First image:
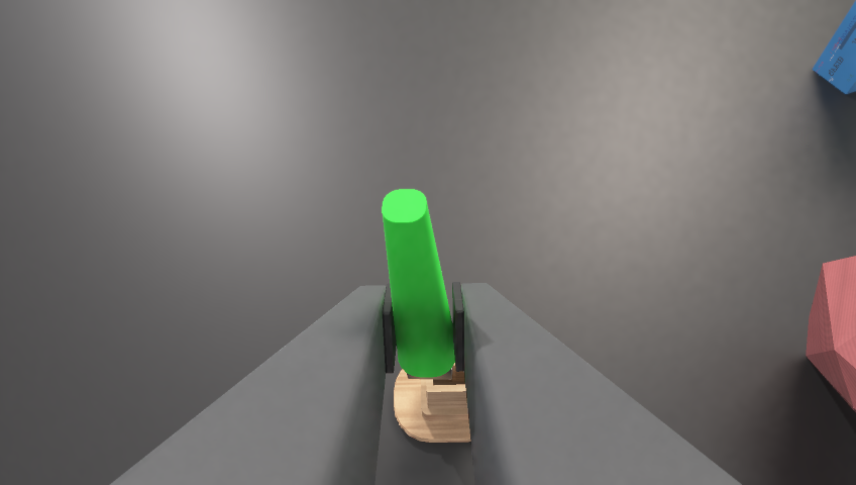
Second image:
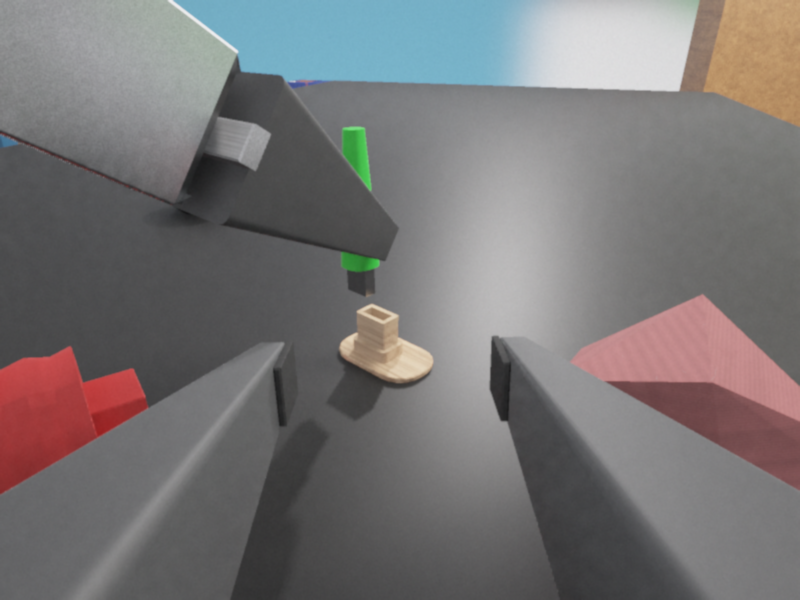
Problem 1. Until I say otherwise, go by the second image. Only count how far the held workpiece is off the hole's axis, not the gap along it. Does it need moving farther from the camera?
No.

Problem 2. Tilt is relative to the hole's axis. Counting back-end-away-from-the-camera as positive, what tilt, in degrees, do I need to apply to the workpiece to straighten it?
-3 degrees

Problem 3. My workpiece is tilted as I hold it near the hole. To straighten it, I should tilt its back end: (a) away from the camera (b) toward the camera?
b

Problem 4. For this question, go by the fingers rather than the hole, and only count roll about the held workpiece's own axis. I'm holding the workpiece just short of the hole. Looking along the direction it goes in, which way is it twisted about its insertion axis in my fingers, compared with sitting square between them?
Clockwise

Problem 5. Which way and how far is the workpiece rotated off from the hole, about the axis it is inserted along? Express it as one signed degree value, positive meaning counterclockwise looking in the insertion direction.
-4°

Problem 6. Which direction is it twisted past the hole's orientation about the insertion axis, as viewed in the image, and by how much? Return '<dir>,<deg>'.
clockwise,4

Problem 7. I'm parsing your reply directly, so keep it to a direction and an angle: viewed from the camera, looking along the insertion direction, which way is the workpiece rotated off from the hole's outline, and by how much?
clockwise 4°

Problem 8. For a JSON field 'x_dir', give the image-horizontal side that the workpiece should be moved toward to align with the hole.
right
